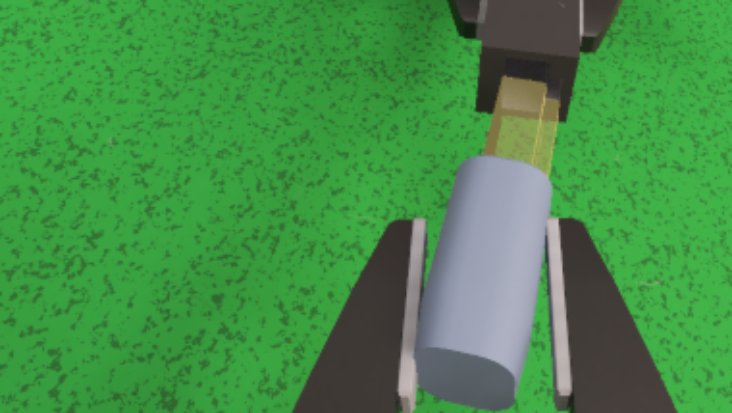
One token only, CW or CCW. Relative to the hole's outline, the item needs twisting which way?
CW
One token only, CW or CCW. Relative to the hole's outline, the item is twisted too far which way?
CCW
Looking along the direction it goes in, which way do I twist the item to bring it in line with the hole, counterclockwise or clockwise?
Twist it 4° clockwise.
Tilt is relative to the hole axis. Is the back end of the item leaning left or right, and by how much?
Left, 6°
